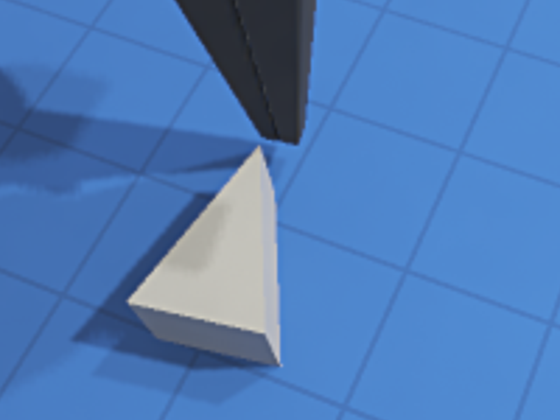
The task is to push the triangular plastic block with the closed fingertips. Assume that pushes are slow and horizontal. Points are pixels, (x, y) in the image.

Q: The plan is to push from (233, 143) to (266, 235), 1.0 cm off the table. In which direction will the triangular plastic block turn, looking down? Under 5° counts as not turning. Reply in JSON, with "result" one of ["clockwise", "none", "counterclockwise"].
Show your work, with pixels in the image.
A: In the image, it goes mostly down.
The center of mass is at (228, 277). Projected to the push's height, it's at (232, 284).
The push's line passes right of the center of mass.
Pushing down, right of the center of mass, turns it clockwise.
Answer: {"result": "clockwise"}
